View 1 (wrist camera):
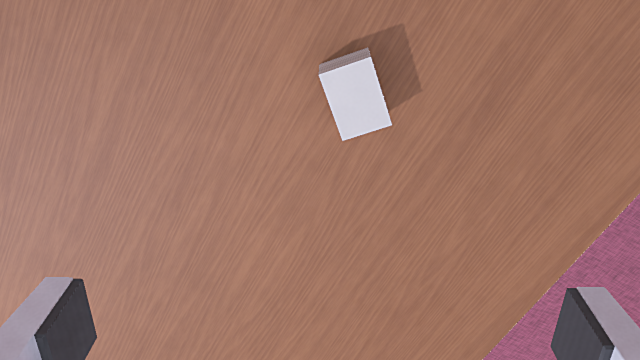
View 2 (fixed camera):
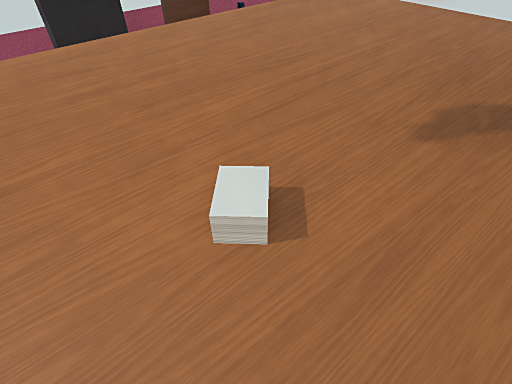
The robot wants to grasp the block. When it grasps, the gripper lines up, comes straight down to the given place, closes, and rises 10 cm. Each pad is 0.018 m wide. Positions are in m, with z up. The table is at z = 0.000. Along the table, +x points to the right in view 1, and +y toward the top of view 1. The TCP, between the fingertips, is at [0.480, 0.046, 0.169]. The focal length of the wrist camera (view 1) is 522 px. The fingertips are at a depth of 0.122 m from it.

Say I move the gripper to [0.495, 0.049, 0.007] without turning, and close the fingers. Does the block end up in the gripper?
Yes

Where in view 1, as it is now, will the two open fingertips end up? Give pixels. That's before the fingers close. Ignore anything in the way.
[247, 88] and [463, 91]

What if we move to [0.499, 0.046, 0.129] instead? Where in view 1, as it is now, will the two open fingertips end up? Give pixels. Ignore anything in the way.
[207, 220] and [570, 226]

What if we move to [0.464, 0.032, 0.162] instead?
[48, 332] and [471, 340]

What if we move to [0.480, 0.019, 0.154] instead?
[130, 346] and [517, 354]

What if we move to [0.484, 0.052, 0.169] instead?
[100, 287] and [578, 296]
